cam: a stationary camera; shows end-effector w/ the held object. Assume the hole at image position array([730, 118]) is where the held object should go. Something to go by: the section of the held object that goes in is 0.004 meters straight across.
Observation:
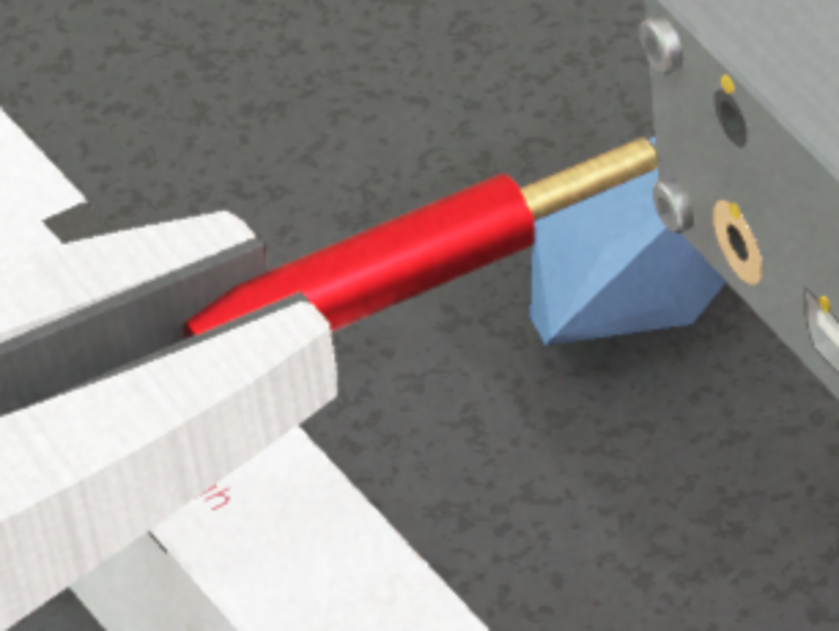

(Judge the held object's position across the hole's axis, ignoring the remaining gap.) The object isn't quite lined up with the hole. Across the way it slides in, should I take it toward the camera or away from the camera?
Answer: toward

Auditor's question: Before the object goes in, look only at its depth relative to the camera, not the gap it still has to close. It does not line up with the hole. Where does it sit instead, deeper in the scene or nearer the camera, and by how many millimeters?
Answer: Deeper in the scene, 9.4 mm

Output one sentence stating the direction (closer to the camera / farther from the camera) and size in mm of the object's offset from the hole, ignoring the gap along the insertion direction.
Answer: The object is 9.4 mm farther from the camera.
